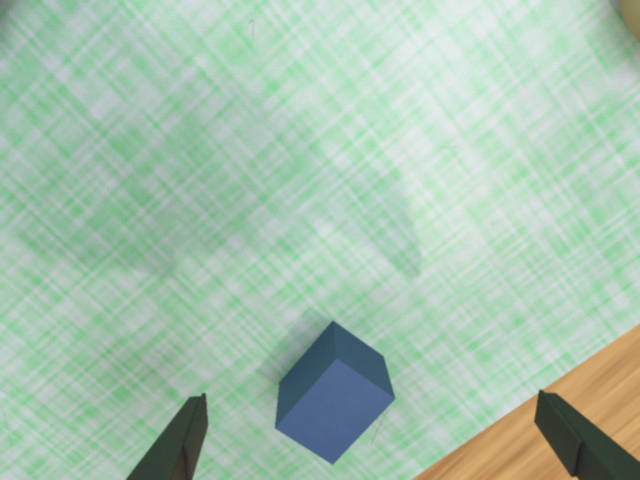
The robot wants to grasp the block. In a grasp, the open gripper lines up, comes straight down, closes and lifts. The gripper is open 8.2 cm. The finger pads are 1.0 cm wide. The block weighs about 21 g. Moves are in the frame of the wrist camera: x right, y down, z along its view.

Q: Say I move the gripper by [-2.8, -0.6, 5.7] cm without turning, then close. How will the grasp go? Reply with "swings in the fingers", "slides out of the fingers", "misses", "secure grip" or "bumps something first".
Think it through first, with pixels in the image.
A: Open fingertips: [167, 338] and [391, 337]
Their height above the table: 0.7 cm
Way in: clear.
The fingers overlap it by 2.0 cm from their tips.
They meet a corner or a slope.
That's too steep for friction to hold.
Answer: slides out of the fingers

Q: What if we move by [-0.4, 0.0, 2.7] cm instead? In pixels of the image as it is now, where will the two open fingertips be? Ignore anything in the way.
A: [214, 378] and [483, 375]

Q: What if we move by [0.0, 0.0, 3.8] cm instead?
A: [233, 369] and [485, 367]
